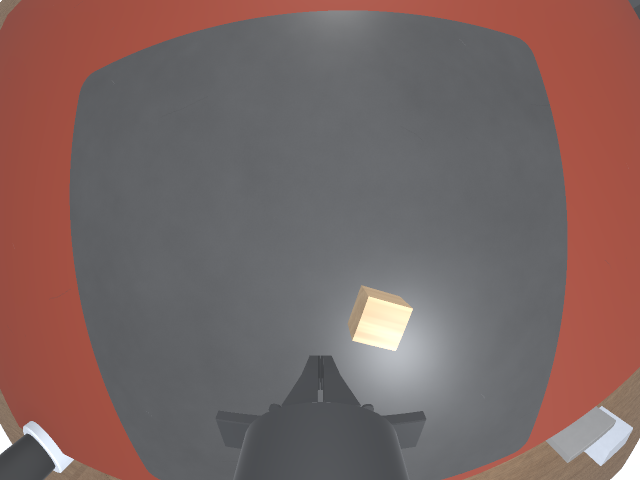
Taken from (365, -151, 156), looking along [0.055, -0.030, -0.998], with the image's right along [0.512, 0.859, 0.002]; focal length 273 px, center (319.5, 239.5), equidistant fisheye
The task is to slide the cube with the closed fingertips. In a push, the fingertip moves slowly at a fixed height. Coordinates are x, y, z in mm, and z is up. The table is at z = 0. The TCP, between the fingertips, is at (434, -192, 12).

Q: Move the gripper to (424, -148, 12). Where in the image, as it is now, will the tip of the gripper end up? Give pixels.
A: (379, 311)

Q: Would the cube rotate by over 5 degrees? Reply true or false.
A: true

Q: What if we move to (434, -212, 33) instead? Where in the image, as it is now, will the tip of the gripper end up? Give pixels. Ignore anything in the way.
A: (288, 395)
